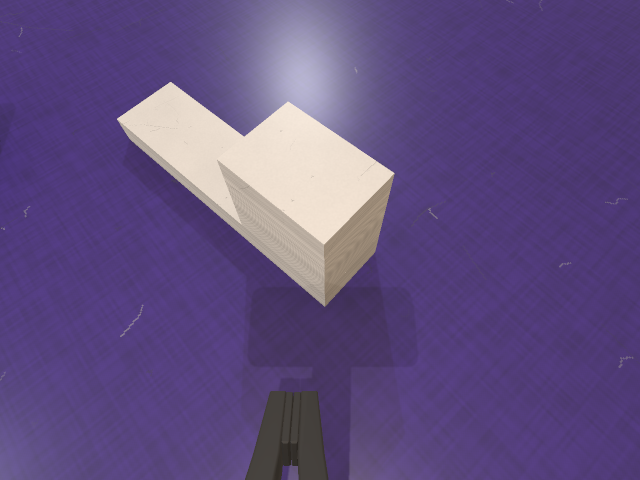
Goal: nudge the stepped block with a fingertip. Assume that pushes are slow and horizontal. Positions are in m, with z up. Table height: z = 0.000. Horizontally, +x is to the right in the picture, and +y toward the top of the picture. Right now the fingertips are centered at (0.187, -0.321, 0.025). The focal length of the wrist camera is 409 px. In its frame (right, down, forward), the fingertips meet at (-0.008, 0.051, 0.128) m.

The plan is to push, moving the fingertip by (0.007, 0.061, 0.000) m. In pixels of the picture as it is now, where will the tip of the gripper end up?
(317, 230)

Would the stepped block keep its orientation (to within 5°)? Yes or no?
No
